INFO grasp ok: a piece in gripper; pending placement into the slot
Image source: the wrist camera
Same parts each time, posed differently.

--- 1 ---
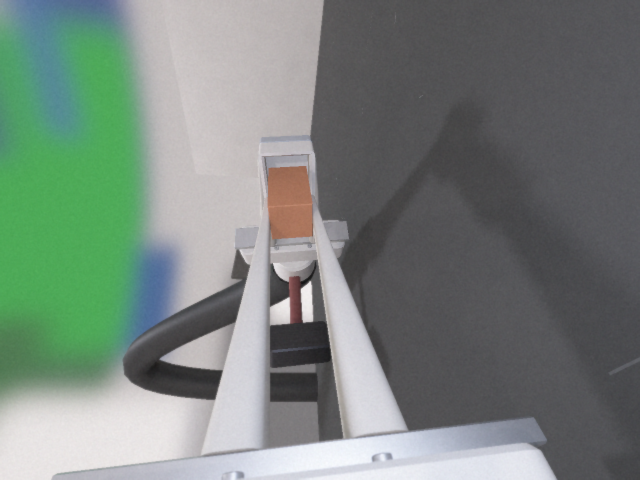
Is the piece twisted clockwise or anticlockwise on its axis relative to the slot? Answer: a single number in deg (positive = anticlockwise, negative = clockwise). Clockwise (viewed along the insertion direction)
0.0
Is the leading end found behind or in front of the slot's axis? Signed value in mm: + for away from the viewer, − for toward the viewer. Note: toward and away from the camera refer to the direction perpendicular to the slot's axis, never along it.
0
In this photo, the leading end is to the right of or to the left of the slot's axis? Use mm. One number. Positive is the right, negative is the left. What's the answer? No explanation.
0
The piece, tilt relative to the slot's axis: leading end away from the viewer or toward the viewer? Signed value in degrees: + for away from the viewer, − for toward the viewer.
0.0
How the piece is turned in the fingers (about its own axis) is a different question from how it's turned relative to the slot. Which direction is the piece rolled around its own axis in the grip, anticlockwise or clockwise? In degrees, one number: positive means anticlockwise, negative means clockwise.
0.0
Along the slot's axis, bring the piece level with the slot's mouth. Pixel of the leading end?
[288, 177]
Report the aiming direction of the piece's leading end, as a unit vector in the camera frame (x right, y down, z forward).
[-0.10, -0.68, 0.73]

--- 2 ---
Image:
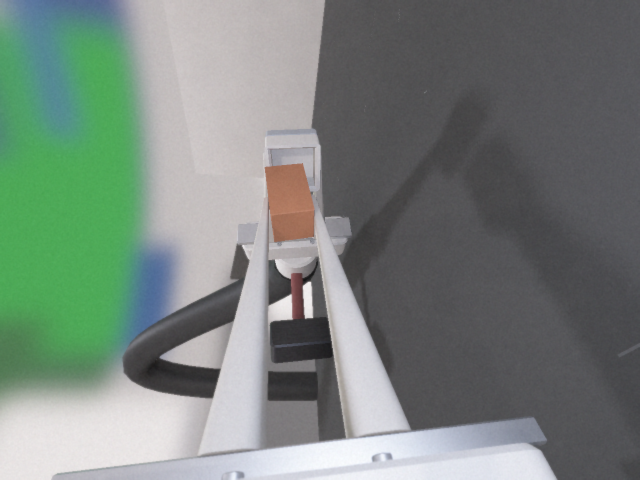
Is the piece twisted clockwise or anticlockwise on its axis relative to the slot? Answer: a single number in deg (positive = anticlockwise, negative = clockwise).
0.4
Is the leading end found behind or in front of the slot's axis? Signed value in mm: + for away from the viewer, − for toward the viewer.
0
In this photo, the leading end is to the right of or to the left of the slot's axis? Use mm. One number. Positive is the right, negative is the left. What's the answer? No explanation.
-6
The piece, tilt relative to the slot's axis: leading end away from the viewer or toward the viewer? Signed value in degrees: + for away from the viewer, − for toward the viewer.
-8.8
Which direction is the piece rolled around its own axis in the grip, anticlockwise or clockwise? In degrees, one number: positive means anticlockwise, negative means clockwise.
-0.3
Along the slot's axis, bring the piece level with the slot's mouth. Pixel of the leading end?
[284, 170]
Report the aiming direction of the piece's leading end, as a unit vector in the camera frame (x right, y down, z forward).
[-0.18, -0.77, 0.61]

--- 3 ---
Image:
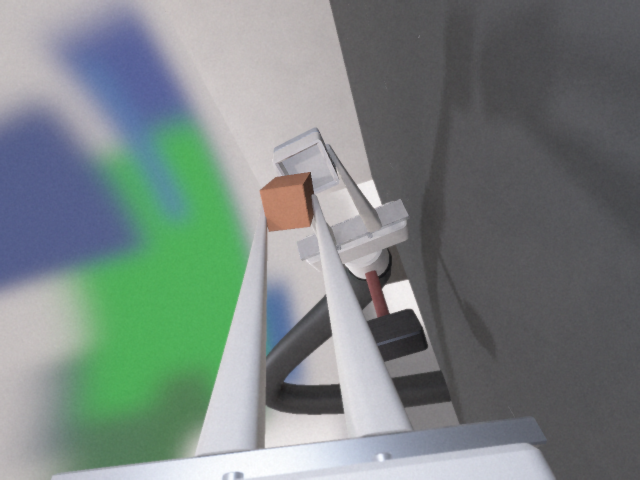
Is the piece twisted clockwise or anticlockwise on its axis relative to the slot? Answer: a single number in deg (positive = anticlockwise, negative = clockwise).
-16.0
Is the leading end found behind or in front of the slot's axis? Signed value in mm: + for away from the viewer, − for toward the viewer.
7
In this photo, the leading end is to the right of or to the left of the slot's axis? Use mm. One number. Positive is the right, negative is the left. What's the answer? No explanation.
-8
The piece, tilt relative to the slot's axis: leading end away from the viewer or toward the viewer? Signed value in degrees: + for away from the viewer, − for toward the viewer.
17.1
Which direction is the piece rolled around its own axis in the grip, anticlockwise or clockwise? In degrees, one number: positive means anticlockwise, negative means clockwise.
6.8
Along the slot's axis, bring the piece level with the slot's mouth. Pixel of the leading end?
[295, 183]
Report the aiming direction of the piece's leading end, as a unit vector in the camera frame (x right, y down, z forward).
[0.09, -0.37, 0.92]

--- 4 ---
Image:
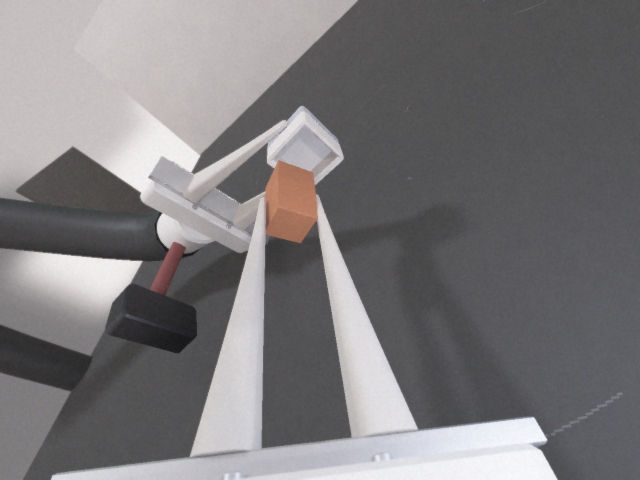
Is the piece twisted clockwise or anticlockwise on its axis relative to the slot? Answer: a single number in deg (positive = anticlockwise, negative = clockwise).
19.3
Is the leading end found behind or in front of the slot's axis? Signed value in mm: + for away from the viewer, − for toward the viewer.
11
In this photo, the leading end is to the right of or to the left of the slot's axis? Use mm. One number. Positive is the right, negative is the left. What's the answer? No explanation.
-11
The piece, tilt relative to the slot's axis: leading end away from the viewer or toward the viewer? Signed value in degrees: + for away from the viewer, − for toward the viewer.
-6.4
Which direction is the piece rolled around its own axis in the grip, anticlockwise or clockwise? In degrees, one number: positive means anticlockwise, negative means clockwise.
-25.6
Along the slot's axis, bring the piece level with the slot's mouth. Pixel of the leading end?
[288, 177]
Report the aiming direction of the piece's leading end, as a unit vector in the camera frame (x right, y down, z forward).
[-0.07, -0.76, 0.64]

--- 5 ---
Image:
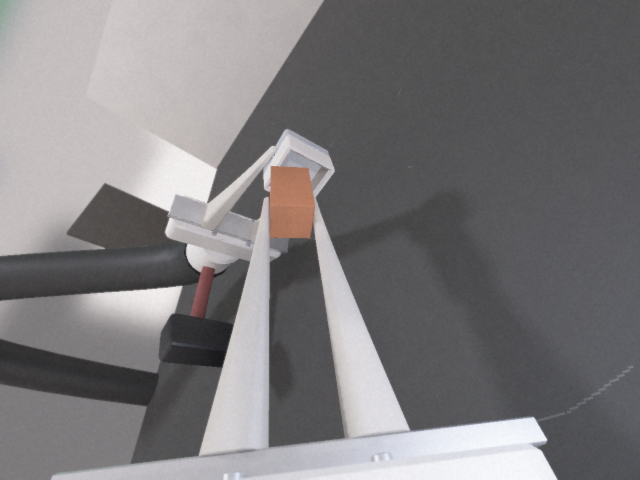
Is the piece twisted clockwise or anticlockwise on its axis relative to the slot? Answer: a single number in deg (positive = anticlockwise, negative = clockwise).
26.2
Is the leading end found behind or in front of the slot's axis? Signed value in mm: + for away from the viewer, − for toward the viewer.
-1
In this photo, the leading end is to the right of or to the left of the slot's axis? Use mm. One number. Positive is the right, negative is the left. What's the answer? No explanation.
-7
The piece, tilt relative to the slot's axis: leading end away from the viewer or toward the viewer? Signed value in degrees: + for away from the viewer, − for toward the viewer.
1.9
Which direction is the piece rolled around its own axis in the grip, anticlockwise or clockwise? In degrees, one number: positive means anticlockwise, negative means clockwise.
-6.8
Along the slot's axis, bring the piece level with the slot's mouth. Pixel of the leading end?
[288, 180]
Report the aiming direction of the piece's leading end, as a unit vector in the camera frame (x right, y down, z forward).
[-0.10, -0.68, 0.73]

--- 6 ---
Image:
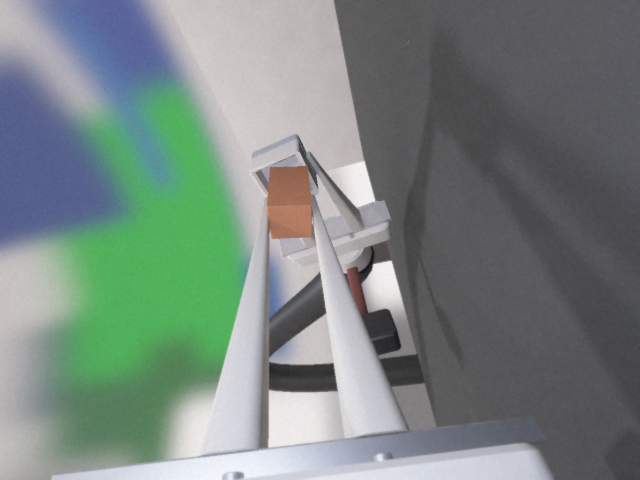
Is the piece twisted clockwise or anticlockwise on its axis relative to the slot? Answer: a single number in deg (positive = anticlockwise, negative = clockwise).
-22.4
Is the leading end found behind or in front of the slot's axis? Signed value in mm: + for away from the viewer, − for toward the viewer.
-2
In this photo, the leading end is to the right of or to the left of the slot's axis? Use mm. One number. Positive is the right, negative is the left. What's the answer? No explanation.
3
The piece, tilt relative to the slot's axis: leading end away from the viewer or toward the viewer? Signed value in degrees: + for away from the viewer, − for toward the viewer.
0.0
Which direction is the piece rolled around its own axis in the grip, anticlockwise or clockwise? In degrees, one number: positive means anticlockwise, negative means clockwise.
0.0
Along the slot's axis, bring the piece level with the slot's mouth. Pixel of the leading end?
[290, 180]
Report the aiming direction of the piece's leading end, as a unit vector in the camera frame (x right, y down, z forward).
[-0.07, -0.69, 0.72]

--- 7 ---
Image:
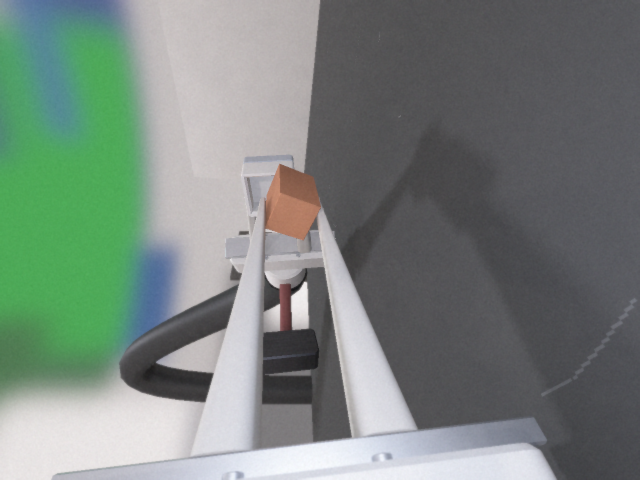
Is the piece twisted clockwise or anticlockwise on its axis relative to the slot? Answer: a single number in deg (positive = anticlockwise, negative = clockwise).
-25.9
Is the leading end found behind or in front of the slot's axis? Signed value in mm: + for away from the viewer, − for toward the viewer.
-12
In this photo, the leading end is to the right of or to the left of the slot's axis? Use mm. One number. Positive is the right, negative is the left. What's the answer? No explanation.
12
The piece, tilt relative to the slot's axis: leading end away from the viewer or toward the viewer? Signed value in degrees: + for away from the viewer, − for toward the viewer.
7.1
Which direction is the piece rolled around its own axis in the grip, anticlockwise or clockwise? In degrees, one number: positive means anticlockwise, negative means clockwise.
-25.9
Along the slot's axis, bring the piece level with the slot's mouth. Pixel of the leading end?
[289, 179]
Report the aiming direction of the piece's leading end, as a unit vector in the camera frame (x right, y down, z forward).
[-0.10, -0.58, 0.81]

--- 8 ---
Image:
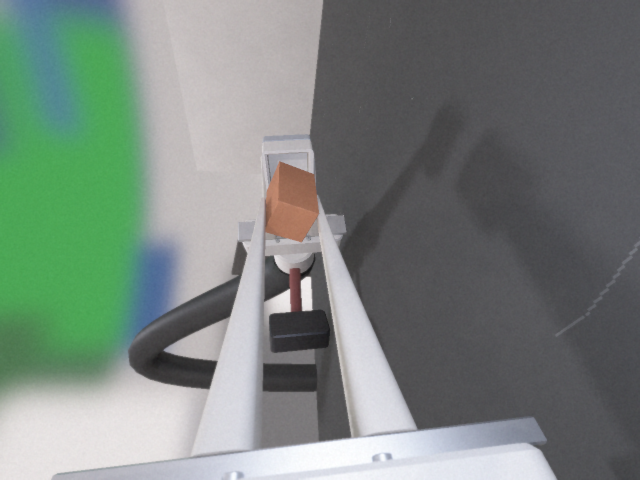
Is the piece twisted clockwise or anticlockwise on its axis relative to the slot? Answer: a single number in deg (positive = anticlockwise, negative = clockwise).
-25.3
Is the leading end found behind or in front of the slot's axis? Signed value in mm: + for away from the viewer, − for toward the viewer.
-7
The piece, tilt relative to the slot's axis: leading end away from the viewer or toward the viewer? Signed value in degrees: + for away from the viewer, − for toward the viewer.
-0.5
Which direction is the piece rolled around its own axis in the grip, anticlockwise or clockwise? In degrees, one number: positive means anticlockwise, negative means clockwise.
-25.3
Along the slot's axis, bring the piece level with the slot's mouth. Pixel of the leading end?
[288, 163]
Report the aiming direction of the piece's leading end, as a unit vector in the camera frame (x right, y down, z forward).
[-0.07, -0.69, 0.72]
